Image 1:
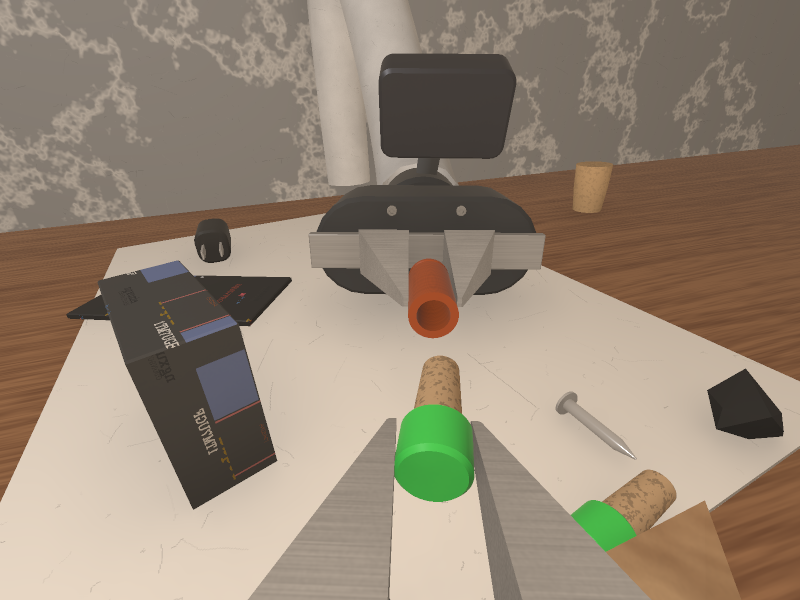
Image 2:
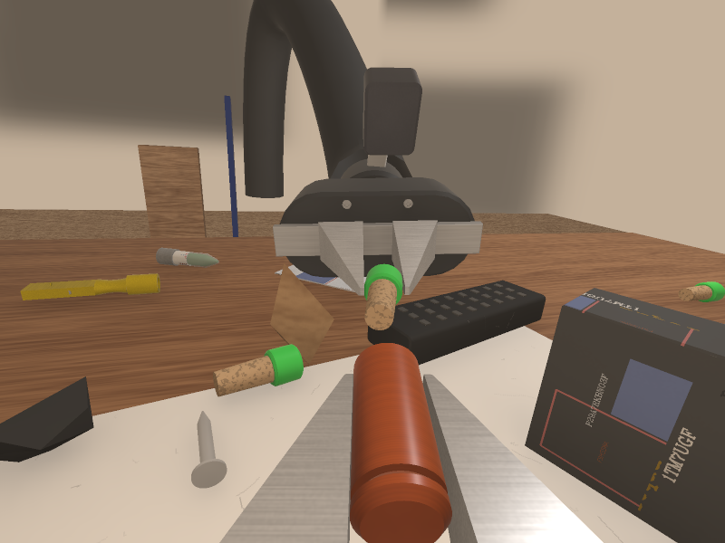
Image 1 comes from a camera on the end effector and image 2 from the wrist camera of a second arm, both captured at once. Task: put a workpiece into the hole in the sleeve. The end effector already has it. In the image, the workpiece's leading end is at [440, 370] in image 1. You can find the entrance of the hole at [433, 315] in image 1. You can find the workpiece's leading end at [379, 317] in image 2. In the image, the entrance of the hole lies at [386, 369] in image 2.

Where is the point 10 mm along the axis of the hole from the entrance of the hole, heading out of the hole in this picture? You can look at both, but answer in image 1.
[435, 329]

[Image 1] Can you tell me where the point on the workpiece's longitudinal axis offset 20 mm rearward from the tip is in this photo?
[436, 423]

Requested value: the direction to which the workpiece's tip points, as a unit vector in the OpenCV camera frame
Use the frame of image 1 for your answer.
[0.14, -0.44, 0.89]

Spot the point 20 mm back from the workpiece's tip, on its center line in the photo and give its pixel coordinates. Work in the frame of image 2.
[382, 294]

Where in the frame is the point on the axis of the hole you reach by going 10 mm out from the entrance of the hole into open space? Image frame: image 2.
[383, 347]

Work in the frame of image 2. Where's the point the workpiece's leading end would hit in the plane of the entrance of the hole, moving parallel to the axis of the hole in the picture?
[384, 376]

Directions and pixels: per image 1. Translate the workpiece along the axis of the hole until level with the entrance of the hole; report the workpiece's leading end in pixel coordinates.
[434, 321]

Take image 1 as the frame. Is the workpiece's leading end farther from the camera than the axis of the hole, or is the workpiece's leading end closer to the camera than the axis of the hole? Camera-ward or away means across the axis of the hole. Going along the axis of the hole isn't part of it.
farther

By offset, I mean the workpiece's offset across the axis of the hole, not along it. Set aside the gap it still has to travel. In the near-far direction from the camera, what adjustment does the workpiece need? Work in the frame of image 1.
Move it nearer the camera.

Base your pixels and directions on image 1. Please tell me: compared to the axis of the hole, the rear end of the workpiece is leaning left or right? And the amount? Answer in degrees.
7 deg left

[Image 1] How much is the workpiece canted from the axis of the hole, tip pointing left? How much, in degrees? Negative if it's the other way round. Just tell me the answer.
-7

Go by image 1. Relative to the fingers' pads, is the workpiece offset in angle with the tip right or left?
right

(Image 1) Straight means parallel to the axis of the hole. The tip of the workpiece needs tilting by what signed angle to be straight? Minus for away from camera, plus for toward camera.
-2°

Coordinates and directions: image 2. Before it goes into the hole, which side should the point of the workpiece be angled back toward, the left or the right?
It should be angled back toward the right.

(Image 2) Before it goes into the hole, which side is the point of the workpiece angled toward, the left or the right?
It's angled toward the left.
